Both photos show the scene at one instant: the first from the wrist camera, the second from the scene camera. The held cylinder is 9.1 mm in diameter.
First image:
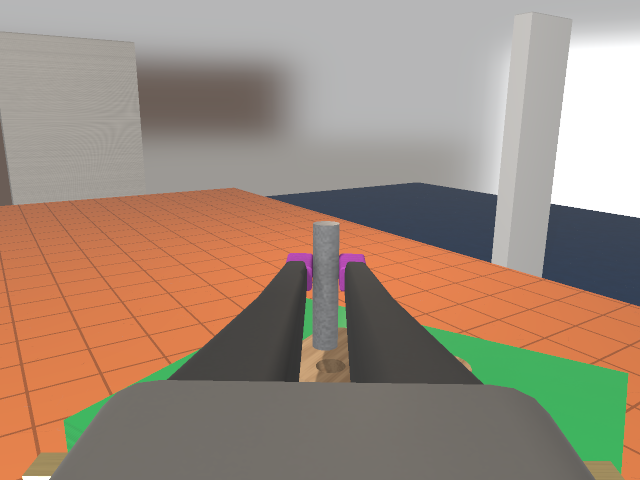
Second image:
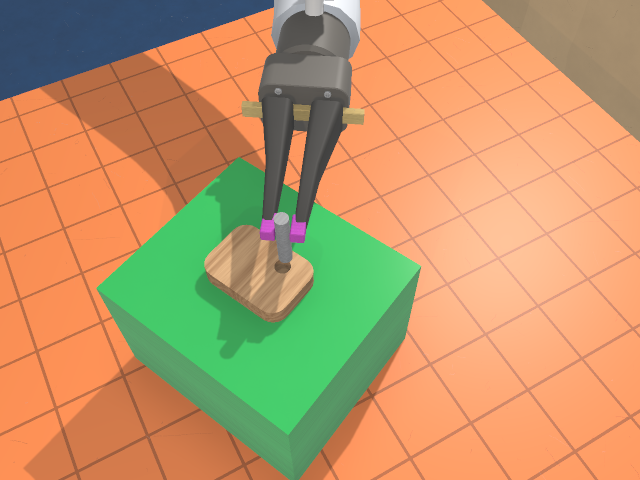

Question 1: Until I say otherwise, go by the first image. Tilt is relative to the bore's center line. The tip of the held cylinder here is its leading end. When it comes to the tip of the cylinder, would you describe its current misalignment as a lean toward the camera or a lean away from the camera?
Toward
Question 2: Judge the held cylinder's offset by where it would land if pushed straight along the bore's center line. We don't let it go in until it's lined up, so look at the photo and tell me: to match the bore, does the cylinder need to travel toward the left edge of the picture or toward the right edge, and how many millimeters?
Toward the right edge, 2.1 mm
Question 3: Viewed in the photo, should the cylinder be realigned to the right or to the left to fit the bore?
Right
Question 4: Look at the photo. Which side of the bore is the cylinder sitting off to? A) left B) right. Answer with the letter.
A
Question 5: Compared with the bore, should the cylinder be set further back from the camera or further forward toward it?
Further back
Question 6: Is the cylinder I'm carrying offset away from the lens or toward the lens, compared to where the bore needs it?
It's offset toward the lens.
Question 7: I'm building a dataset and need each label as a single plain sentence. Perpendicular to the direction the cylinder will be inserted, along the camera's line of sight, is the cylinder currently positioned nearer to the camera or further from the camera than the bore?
It is positioned nearer to the camera.
